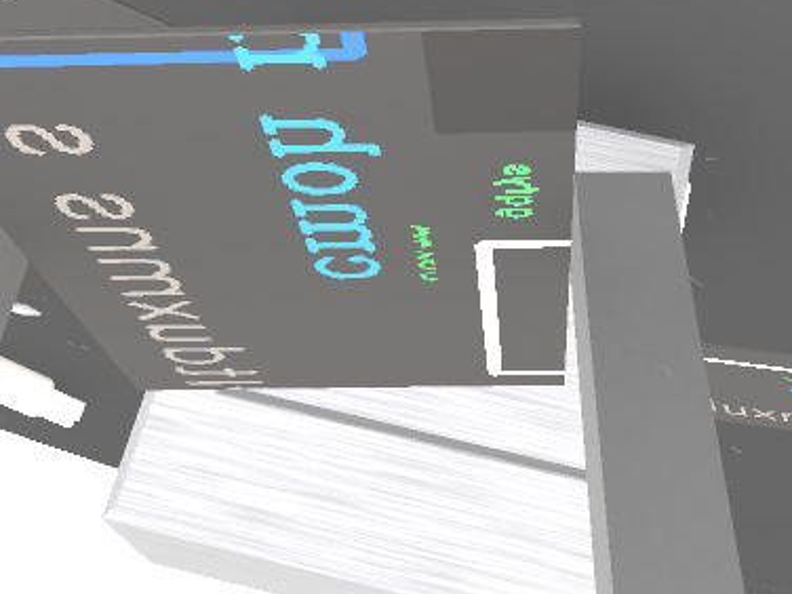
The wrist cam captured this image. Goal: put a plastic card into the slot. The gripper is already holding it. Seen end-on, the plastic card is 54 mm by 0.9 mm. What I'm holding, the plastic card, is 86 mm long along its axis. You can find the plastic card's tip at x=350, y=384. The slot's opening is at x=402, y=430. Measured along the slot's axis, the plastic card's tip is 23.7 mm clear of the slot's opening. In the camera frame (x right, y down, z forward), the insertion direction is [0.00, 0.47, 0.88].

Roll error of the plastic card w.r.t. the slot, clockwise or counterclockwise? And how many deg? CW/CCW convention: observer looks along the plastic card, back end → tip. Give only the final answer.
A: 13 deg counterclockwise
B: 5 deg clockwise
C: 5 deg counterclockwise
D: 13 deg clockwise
A
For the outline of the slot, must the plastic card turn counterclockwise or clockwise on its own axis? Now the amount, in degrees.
Clockwise, 13 deg
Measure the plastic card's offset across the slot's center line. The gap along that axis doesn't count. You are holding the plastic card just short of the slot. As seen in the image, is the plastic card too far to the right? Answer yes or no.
No
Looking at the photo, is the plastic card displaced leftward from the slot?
Yes
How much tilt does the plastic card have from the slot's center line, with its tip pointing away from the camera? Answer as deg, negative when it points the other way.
-1
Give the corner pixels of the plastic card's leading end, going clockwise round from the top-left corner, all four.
x=150, y=383, x=553, y=378, x=553, y=385, x=149, y=390
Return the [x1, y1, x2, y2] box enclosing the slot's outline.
[224, 384, 585, 478]
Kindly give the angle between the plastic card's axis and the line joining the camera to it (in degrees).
19 deg
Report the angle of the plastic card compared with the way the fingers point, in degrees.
65 deg
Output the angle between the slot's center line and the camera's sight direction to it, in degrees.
15 deg
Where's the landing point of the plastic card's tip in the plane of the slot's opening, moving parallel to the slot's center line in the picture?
x=363, y=433
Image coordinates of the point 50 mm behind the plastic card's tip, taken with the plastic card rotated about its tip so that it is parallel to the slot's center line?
x=310, y=231
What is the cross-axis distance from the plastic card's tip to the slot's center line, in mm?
5.6 mm
